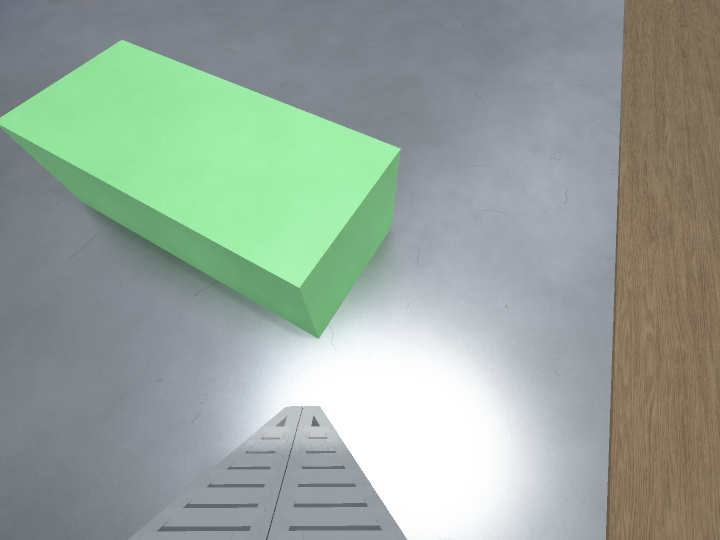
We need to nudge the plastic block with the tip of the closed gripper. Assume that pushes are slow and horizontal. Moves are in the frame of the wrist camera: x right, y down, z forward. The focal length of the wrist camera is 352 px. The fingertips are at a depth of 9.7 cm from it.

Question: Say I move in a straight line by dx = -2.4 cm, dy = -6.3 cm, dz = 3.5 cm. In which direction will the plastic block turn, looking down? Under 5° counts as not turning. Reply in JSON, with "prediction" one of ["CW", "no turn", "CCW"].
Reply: {"prediction": "CCW"}

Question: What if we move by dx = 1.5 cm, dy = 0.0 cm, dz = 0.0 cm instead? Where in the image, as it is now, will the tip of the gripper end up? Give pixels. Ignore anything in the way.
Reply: [359, 428]

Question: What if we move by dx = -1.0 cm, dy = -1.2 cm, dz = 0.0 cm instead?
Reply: [269, 385]

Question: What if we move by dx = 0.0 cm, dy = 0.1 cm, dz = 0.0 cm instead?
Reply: [305, 431]
